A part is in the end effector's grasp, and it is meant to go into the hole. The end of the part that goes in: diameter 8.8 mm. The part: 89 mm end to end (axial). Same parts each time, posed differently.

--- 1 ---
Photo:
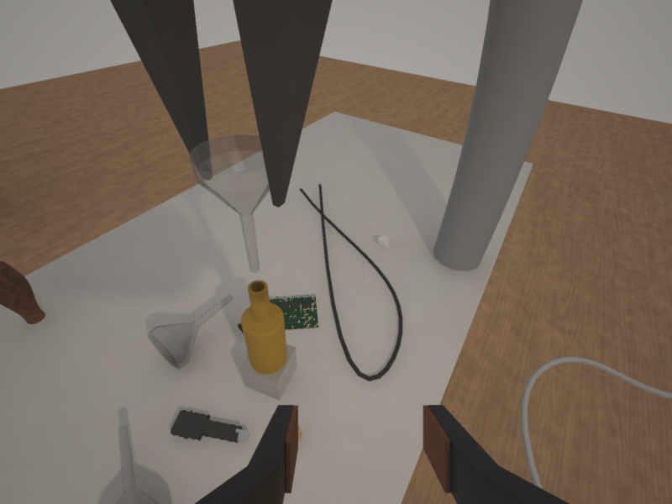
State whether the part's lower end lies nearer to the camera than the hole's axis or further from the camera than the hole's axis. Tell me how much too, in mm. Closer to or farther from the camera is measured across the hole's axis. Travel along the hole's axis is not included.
0.0 mm
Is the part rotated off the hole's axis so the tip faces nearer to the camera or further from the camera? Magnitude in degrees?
0°
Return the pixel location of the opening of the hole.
(257, 286)
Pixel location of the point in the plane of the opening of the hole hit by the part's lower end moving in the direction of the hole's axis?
(257, 286)

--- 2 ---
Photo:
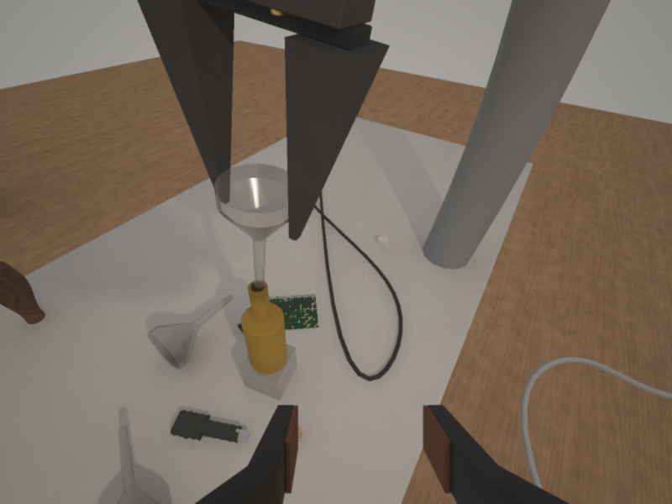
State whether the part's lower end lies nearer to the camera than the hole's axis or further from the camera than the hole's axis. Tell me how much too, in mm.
further, 0.6 mm
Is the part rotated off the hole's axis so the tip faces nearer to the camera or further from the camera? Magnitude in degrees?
further, 5°
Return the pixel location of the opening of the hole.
(257, 286)
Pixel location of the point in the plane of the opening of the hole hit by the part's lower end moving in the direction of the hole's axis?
(259, 285)

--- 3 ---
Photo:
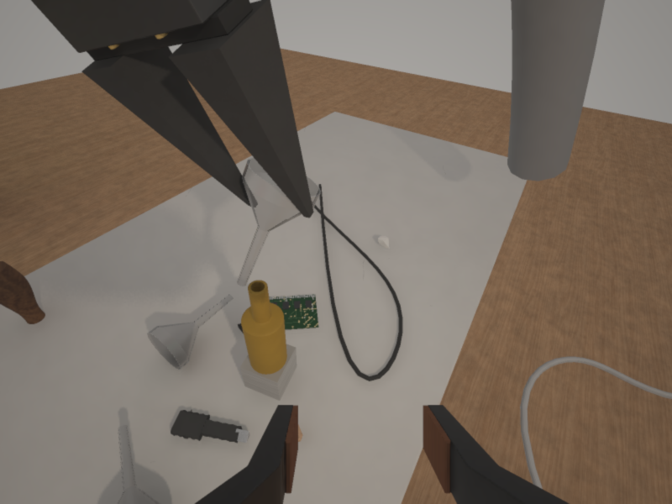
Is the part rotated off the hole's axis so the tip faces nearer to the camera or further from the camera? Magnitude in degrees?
nearer, 5°
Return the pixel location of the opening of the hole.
(257, 286)
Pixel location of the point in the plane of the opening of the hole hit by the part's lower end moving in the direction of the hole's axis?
(242, 287)

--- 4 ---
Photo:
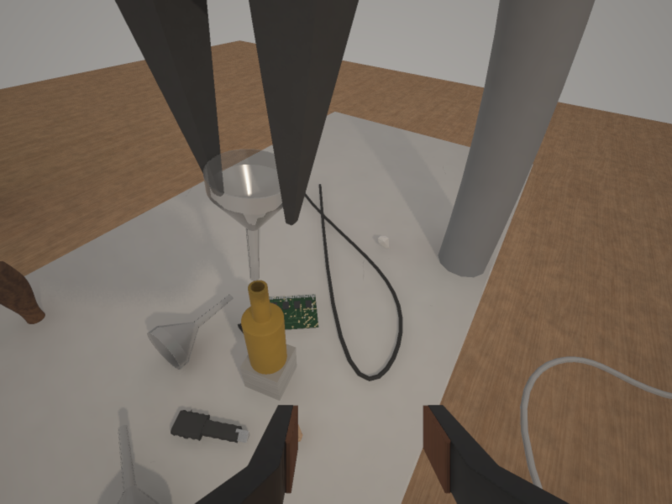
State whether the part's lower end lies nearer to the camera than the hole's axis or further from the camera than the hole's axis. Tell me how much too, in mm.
nearer, 0.8 mm
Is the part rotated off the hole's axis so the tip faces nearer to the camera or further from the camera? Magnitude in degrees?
further, 5°
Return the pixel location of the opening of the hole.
(257, 286)
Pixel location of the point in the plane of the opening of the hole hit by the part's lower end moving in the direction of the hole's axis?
(256, 287)

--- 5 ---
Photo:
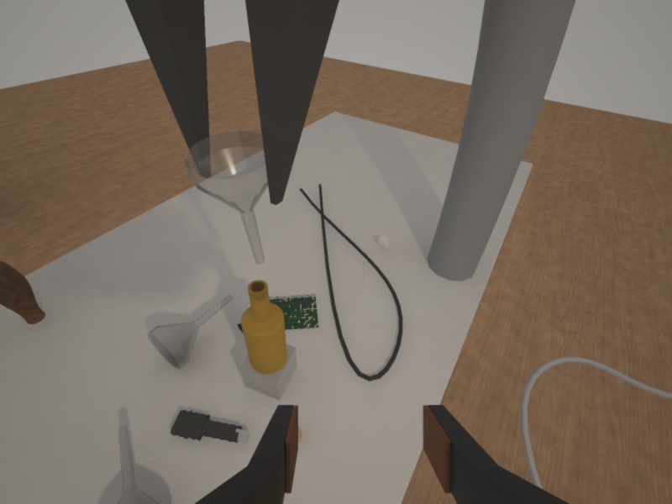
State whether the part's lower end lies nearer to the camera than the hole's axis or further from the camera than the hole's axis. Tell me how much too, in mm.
further, 7.2 mm
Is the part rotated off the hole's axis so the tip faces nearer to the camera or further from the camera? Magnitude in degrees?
further, 5°
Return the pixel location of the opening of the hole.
(257, 286)
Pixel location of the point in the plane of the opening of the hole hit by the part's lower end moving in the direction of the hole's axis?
(262, 279)

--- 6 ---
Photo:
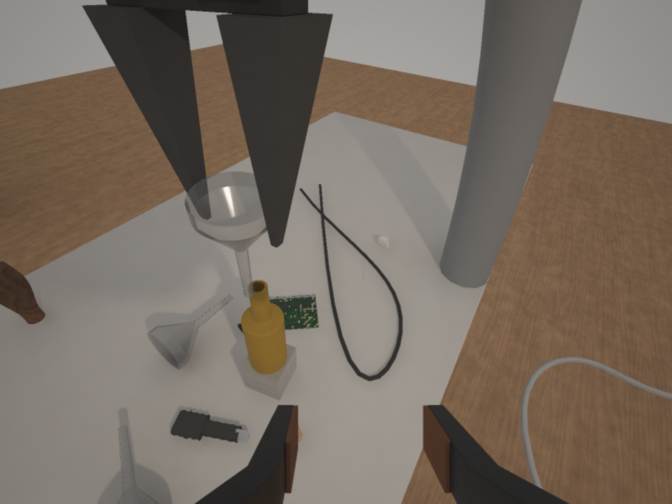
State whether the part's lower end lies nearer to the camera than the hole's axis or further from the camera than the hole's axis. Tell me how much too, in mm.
nearer, 6.6 mm
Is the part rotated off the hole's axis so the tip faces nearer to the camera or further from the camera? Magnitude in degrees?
further, 5°
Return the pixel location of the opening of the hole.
(257, 286)
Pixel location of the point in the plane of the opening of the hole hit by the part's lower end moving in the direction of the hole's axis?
(249, 295)
